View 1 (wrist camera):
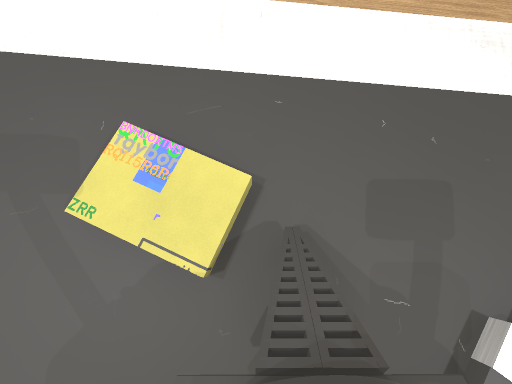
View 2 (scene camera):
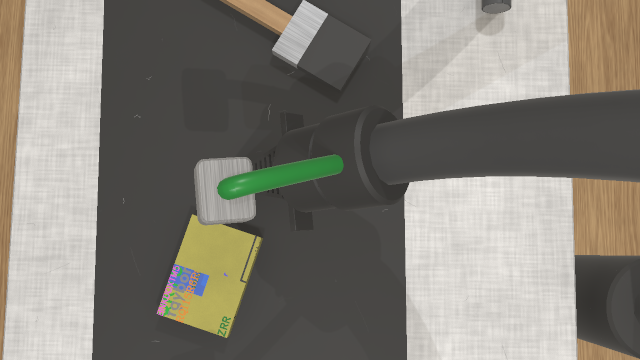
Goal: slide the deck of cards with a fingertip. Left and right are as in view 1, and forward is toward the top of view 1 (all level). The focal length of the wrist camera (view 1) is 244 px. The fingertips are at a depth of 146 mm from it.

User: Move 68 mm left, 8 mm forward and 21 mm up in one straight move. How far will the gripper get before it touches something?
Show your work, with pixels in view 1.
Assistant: Path of the gripper's tip: [290, 236] to [166, 217]
Height above the table: 8 mm to 29 mm
After 36 mm, a finger hits the deck of cards at [226, 229].
Answer: About 36 mm
